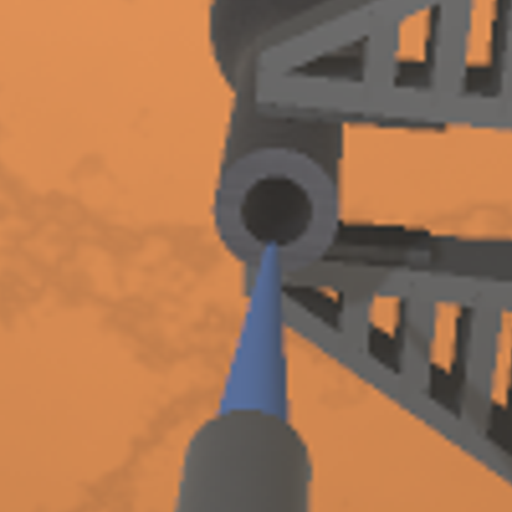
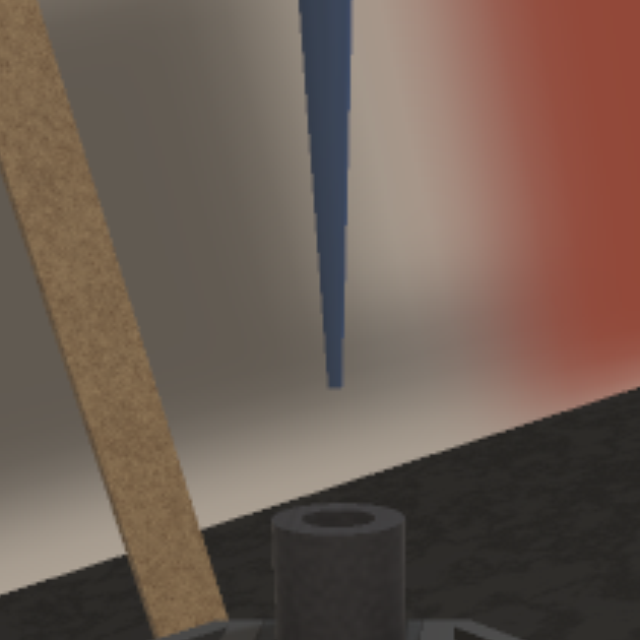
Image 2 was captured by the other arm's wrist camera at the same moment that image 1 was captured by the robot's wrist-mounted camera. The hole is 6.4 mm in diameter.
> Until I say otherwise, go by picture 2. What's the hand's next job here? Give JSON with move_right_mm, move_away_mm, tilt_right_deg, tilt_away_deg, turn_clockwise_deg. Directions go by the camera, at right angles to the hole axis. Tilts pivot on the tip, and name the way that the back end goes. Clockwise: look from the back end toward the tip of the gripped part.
{"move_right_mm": 0.0, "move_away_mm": 0.0, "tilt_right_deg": 0, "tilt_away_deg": 0, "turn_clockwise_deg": 0}
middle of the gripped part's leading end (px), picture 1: [272, 249]
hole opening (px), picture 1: [276, 211]
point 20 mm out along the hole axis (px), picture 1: [268, 282]
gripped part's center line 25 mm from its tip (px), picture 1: [261, 349]
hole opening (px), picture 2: [338, 518]
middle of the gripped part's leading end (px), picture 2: [335, 387]
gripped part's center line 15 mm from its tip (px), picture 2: [330, 196]
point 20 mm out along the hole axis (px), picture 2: [332, 277]
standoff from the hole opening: 11.2 mm
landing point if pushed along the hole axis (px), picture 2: [338, 518]
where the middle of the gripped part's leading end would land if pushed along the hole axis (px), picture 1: [276, 211]
